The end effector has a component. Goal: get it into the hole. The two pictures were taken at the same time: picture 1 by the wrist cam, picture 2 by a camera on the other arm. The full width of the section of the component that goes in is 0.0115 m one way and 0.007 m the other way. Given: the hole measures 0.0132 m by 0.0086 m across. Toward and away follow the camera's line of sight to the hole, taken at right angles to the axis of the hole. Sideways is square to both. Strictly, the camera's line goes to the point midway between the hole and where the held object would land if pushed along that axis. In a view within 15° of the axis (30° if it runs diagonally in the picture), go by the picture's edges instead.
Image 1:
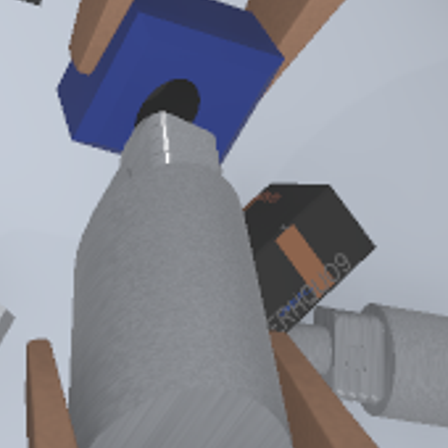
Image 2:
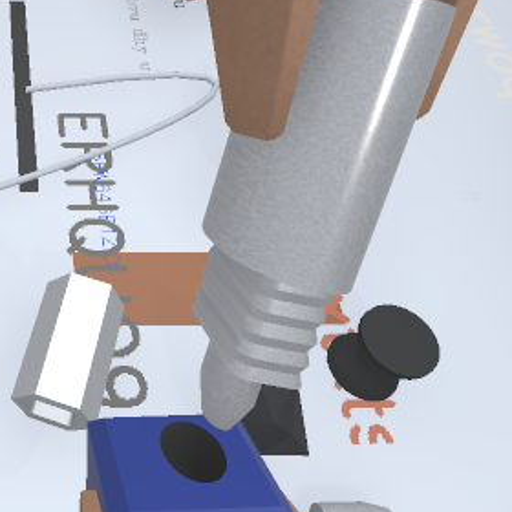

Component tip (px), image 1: [148, 134]
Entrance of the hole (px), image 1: [166, 115]
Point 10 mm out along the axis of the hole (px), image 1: [186, 158]
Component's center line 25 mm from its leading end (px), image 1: [156, 248]
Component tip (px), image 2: [216, 416]
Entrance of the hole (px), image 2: [192, 450]
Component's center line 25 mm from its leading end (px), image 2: [270, 254]
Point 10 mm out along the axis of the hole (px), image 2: [196, 388]
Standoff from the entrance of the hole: 4 mm
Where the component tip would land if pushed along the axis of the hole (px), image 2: [214, 442]
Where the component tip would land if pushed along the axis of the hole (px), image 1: [140, 116]
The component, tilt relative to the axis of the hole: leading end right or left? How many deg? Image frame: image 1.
9.7 deg right
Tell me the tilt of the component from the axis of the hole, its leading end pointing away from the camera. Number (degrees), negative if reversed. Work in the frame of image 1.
+9.0
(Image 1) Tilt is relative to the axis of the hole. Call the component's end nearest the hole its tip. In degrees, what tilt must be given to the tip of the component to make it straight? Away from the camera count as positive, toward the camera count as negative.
-9.0°
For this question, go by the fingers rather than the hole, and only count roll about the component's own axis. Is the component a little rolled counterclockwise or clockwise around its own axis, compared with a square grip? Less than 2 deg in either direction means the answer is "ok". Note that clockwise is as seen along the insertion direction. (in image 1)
Clockwise
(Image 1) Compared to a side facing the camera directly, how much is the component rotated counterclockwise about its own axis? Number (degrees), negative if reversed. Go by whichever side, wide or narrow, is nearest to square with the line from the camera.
-29.7
